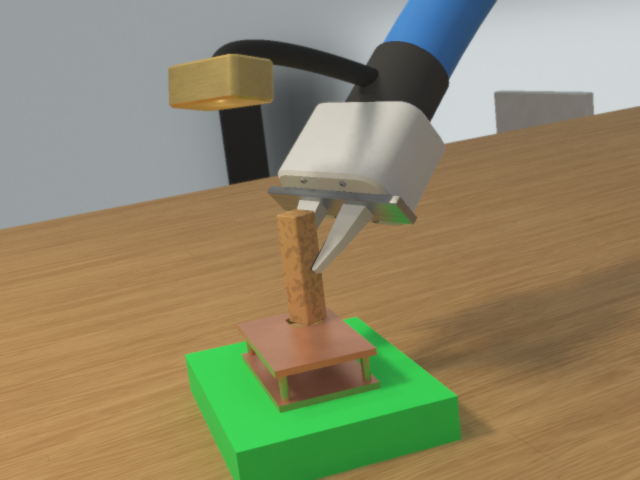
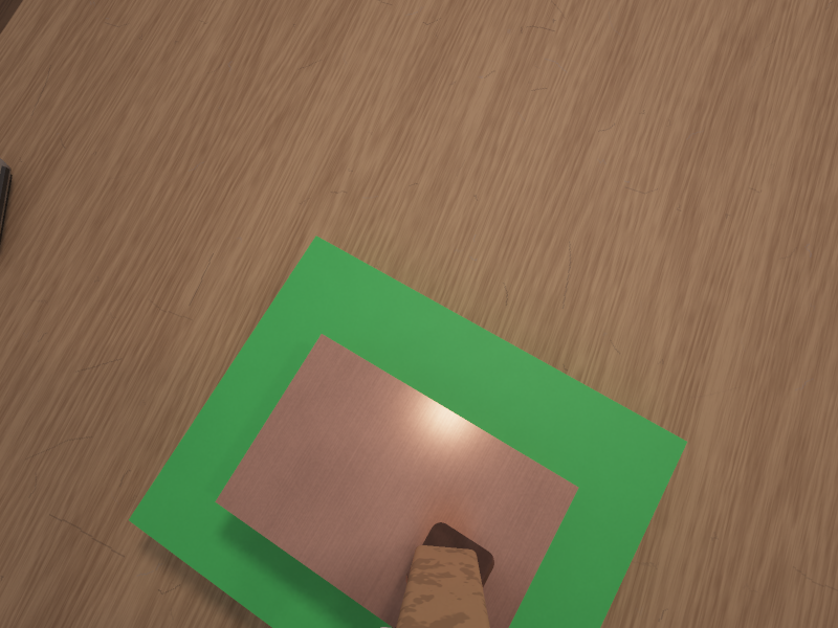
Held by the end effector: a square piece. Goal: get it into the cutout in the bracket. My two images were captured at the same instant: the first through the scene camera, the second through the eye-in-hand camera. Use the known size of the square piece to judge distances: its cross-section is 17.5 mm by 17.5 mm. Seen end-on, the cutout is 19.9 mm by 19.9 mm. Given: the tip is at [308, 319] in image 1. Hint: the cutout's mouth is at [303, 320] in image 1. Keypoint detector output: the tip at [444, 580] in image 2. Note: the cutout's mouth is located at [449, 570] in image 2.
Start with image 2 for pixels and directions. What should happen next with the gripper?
Twist the square piece 27 degrees clockwise, as seen from its rear end. Move the square piece 1 mm to the right and 3 mm toward the viewer. Then push it straight in.
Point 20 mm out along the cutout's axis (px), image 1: [300, 290]
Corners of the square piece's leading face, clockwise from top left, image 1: [290, 321], [308, 313], [327, 317], [308, 325]
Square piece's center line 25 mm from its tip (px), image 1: [303, 281]
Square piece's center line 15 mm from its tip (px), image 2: [443, 603]
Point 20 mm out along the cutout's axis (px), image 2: [450, 600]
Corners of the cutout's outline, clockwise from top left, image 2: [437, 517], [498, 557], [463, 625], [401, 582]
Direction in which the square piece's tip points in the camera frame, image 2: [0.07, 0.21, 0.98]
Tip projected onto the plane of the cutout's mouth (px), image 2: [444, 580]
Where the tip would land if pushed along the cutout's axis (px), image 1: [308, 319]
